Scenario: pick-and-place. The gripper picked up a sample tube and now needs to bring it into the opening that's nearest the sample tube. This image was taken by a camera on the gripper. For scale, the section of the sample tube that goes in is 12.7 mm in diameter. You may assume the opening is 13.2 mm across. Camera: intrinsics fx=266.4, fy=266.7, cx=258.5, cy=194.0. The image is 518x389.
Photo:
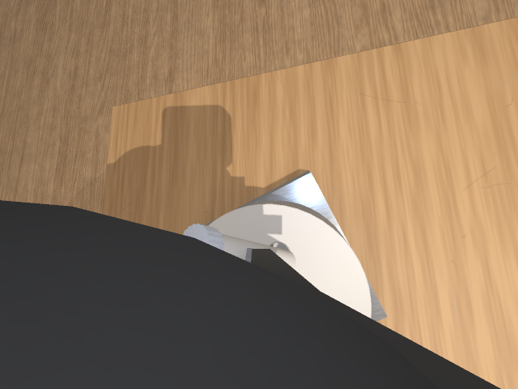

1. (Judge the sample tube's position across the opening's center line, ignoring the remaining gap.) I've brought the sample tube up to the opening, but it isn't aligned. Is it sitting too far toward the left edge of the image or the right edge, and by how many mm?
The right edge, 5 mm
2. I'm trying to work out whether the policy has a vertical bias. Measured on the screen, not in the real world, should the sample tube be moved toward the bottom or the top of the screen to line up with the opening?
Top
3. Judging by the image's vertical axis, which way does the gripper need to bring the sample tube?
Up
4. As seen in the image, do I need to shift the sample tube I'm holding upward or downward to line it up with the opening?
upward
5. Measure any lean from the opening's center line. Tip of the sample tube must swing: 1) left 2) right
1
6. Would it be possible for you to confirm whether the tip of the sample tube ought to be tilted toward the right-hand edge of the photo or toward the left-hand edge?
It ought to be tilted toward the left-hand edge.
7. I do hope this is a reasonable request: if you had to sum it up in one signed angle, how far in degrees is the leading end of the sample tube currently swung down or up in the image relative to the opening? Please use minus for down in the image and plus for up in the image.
-17°
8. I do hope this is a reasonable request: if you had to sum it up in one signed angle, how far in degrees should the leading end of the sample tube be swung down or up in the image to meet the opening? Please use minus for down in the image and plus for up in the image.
+17°
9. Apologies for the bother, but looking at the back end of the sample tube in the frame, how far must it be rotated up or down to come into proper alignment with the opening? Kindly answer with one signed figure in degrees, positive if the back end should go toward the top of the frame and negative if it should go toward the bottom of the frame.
-17°
